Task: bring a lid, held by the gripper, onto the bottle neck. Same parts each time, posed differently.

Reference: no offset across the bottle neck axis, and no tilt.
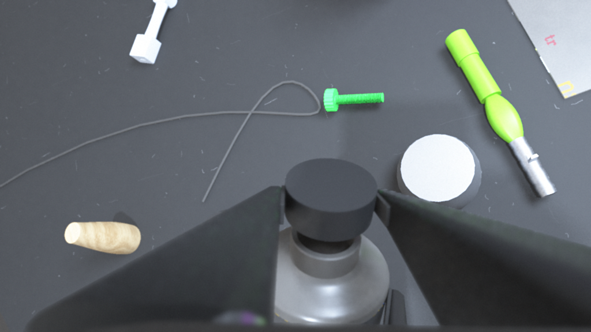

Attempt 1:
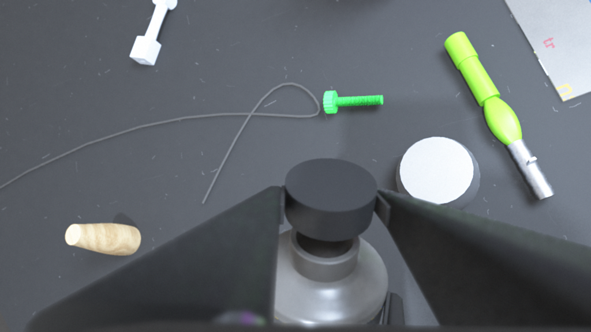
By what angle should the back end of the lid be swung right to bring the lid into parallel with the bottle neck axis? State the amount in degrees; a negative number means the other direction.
0
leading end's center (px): (328, 211)
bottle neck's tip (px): (324, 236)
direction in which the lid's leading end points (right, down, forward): [-0.03, 0.84, 0.55]

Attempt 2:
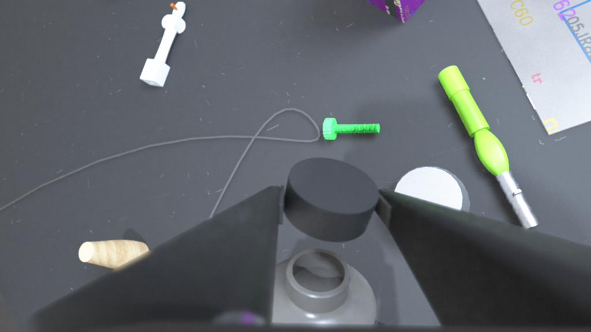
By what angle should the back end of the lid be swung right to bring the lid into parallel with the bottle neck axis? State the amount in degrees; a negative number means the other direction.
-9
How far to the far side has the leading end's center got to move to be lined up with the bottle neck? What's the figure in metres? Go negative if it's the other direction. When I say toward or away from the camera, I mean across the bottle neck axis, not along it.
+0.0028
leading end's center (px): (325, 211)
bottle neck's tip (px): (318, 270)
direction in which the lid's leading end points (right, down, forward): [-0.19, 0.81, 0.55]

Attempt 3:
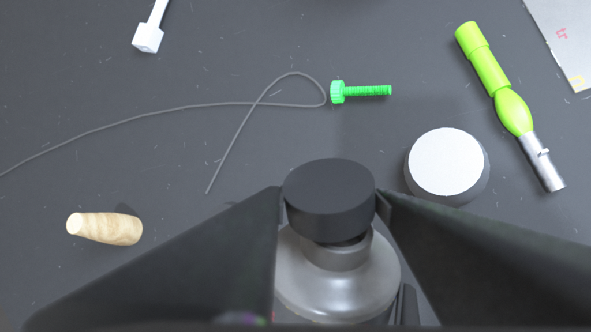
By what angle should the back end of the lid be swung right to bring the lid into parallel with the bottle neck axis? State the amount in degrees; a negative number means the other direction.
+10
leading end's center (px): (330, 211)
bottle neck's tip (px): (337, 225)
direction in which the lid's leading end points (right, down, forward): [0.13, 0.82, 0.56]

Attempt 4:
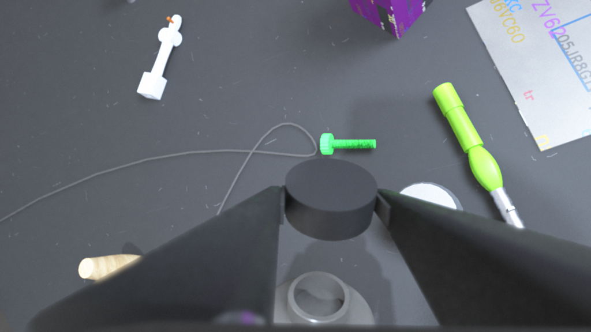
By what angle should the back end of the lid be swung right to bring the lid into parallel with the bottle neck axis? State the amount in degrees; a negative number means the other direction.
0
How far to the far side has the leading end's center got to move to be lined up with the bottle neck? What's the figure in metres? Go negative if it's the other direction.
+0.0002
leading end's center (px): (328, 211)
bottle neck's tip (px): (319, 294)
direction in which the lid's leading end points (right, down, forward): [-0.04, 0.84, 0.55]
